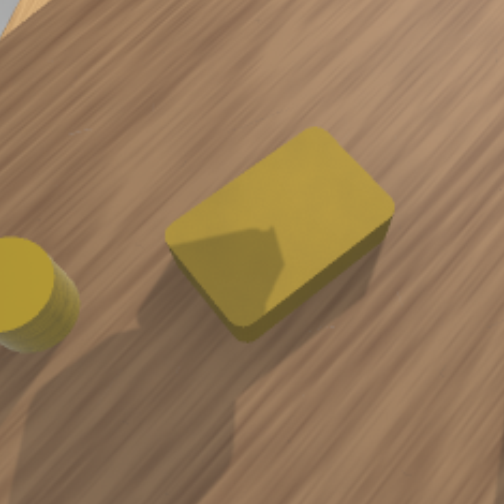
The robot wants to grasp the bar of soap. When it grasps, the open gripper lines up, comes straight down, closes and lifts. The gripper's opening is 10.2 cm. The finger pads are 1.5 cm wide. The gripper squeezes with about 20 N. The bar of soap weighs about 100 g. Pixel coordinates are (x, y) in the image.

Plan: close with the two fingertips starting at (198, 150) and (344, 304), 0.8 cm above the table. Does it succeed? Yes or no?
Yes
